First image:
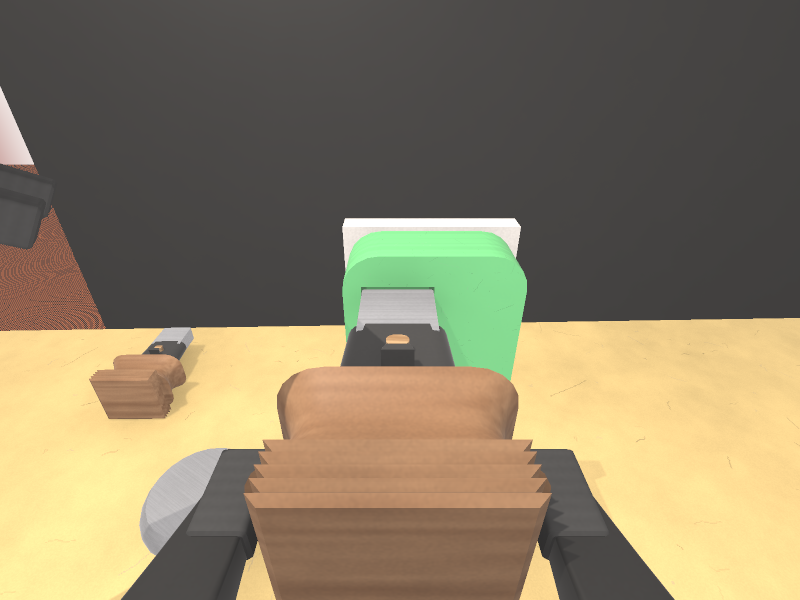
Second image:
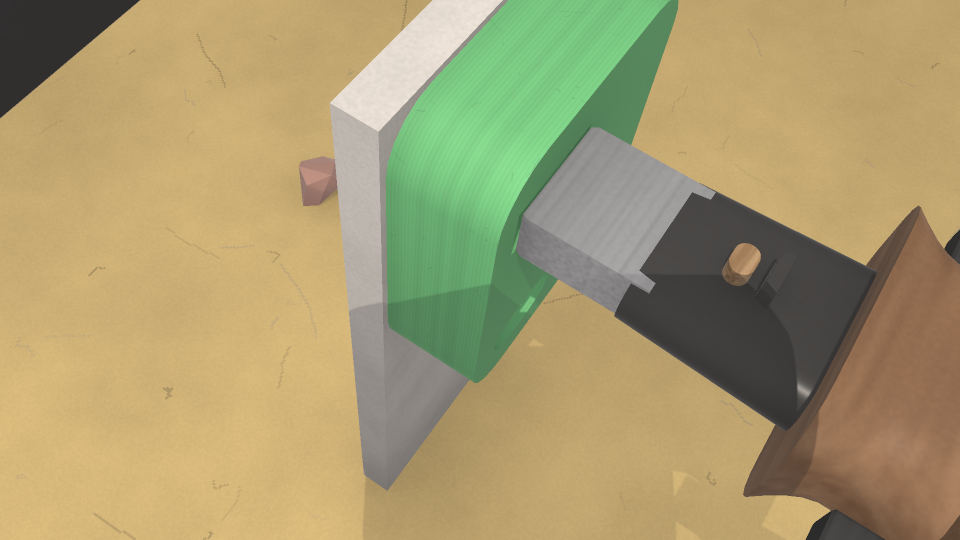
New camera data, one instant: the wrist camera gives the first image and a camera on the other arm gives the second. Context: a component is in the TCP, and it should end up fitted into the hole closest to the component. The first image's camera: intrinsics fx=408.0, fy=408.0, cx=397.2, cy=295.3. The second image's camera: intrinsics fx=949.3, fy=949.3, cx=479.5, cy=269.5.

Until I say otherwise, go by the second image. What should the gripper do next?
It's lined up and straight, so push it straight in.

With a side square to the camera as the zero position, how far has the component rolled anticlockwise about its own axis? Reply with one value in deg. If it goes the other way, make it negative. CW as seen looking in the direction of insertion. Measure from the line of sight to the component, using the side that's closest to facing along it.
-34
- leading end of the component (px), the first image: x=397, y=303
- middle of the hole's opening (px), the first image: x=397, y=303
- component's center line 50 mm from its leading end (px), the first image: x=397, y=428
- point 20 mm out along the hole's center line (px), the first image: x=397, y=341
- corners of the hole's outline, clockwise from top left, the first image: x=360, y=287, x=434, y=287, x=432, y=318, x=362, y=318
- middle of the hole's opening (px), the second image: x=552, y=187
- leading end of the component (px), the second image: x=553, y=188
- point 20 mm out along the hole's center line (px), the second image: x=662, y=251
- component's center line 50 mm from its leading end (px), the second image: x=840, y=354
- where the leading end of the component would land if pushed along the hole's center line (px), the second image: x=552, y=187
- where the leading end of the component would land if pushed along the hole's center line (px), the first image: x=397, y=303
